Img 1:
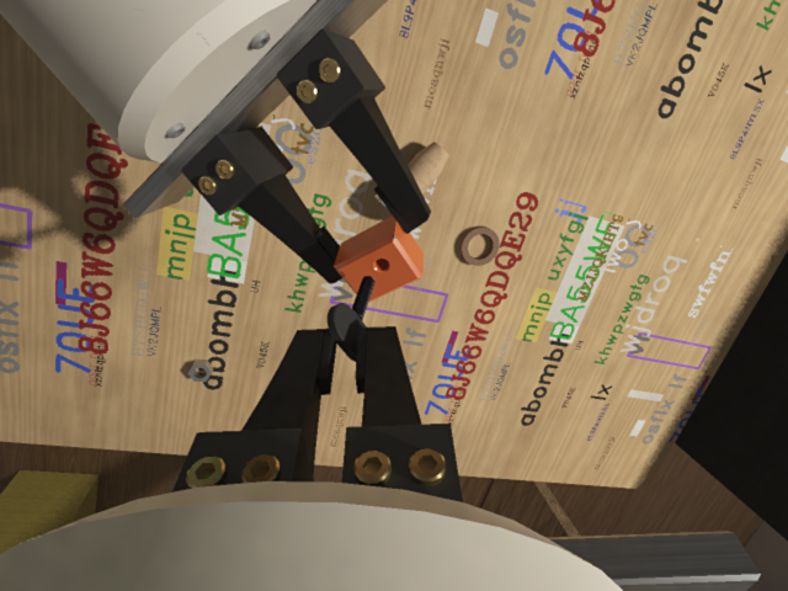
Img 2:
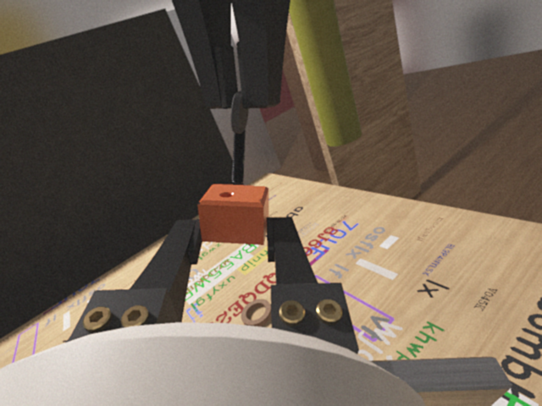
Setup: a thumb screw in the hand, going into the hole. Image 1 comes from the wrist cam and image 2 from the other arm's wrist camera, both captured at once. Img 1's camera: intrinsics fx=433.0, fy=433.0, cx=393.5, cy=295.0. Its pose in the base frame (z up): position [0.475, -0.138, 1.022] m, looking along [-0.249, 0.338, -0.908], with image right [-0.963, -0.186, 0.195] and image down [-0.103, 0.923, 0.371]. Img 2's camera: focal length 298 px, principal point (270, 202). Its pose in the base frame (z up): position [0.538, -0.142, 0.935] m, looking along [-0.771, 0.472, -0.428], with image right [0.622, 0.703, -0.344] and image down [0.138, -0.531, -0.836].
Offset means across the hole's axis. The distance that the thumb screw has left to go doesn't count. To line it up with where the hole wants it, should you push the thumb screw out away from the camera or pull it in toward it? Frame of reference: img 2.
Push out

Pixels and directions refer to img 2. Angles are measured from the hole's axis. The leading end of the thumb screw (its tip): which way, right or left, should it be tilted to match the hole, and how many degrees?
Right, 4°

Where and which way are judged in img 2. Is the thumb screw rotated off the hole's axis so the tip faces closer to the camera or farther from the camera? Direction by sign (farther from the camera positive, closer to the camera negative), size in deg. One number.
3

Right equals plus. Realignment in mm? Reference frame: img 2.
-4.1 mm

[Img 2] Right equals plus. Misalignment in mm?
4.1 mm
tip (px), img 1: (368, 280)
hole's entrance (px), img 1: (381, 265)
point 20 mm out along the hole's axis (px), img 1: (375, 305)
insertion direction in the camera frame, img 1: [0.06, -0.59, 0.80]
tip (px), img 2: (237, 181)
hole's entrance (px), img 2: (226, 194)
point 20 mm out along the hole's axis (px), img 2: (223, 138)
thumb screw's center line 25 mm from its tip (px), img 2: (240, 106)
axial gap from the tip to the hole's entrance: 5.2 mm
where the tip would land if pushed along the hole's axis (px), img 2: (238, 195)
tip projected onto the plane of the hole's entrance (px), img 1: (370, 271)

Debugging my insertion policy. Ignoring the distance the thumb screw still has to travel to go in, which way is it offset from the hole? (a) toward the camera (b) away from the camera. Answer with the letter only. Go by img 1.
b

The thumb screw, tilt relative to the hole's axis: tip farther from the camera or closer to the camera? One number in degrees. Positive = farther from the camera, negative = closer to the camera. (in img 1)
-2

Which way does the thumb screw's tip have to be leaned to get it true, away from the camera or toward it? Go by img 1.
Away
